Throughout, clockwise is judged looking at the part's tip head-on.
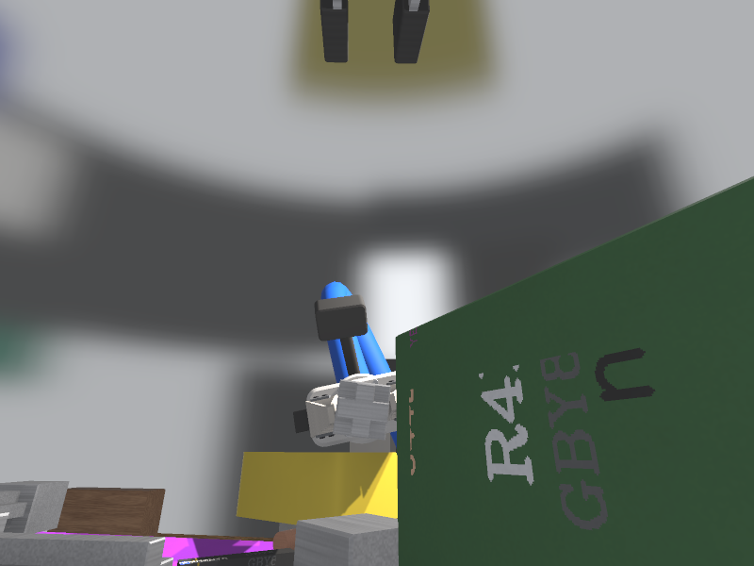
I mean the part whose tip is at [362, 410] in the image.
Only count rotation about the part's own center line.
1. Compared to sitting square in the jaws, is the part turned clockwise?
yes
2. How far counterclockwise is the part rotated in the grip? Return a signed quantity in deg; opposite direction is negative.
-18
